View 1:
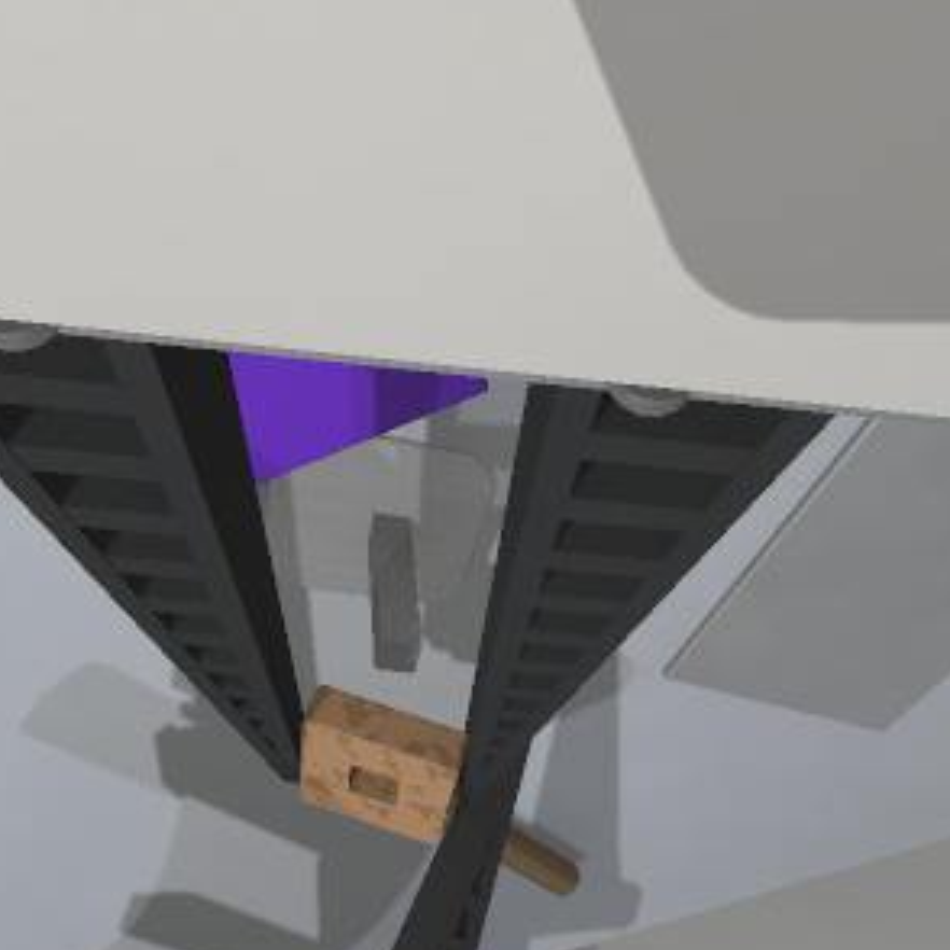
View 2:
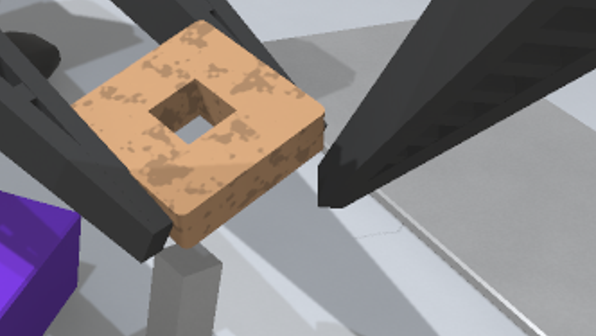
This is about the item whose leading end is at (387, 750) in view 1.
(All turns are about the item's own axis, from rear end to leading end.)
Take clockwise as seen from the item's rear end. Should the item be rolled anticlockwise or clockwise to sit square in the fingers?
Anticlockwise
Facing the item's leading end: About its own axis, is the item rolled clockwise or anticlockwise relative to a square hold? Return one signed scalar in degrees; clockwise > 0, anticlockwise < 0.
-4.9
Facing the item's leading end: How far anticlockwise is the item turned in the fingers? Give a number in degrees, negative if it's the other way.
4.9
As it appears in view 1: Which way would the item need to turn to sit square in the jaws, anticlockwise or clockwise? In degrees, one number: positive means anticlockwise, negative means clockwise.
4.9
